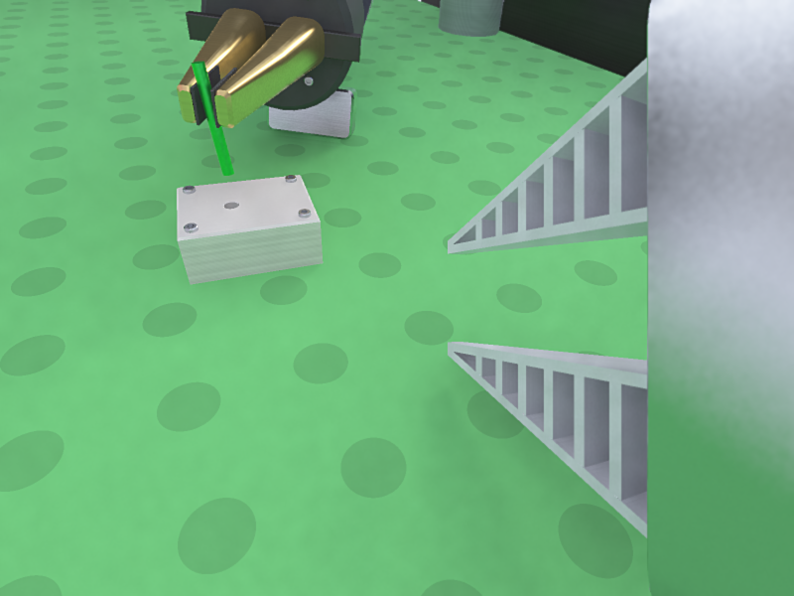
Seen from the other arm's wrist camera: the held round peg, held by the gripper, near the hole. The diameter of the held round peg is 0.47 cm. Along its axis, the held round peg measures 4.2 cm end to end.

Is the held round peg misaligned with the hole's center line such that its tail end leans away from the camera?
Yes

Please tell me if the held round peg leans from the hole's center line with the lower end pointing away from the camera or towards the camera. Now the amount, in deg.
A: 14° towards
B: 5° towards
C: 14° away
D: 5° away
B

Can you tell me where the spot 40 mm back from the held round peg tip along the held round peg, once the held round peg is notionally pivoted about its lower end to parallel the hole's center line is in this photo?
(208, 69)

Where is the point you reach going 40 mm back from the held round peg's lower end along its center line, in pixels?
(199, 68)

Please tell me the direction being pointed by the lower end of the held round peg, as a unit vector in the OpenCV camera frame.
[0.05, 0.80, 0.60]

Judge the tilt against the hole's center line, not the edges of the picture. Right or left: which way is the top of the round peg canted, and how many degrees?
Left, 4 degrees

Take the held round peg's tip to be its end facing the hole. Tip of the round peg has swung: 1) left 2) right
2

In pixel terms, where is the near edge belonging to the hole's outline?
(231, 208)

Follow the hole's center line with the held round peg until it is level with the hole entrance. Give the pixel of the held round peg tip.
(234, 204)

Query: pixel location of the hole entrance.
(231, 204)

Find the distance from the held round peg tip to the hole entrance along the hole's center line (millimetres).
14 mm

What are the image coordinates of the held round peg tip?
(228, 173)

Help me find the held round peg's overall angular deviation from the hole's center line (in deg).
7°
